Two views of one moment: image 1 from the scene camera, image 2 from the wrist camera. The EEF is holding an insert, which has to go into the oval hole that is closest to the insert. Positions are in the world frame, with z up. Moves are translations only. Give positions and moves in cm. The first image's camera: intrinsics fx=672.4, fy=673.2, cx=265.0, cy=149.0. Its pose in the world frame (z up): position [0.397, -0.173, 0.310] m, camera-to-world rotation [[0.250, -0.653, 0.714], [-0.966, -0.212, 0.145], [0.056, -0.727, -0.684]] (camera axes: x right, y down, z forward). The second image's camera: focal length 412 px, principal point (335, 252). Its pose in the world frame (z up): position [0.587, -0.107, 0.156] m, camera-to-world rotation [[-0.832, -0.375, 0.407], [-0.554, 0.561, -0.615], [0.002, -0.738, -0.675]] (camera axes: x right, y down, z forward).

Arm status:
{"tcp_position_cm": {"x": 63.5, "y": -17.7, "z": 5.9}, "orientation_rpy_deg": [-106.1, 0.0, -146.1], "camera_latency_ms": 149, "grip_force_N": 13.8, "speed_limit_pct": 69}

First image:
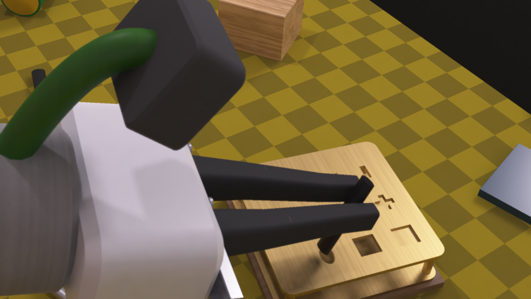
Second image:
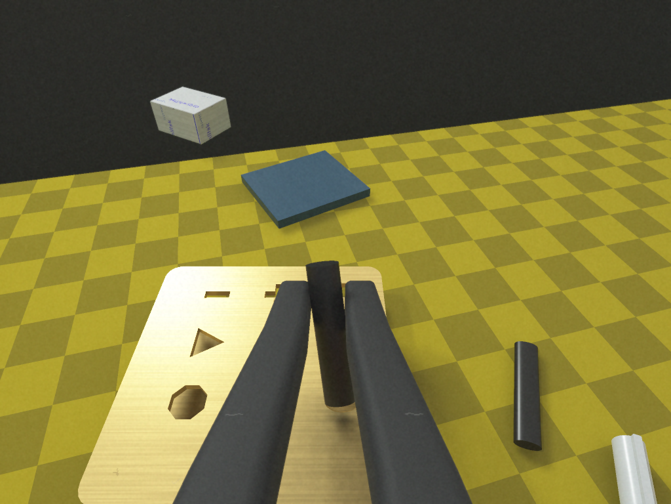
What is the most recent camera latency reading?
149 ms
